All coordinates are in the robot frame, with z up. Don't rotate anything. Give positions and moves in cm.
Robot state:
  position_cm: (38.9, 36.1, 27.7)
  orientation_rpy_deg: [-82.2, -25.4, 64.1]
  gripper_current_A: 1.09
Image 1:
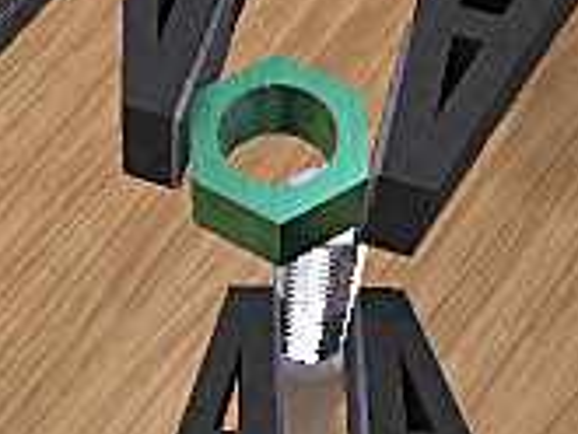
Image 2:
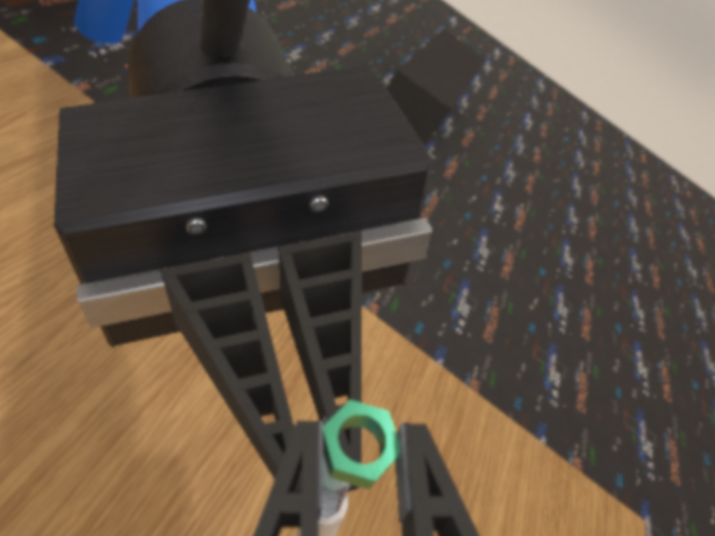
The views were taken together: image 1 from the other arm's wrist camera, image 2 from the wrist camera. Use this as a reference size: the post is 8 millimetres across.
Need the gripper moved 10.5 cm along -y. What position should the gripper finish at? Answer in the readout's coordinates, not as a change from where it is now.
(38.9, 25.6, 27.7)
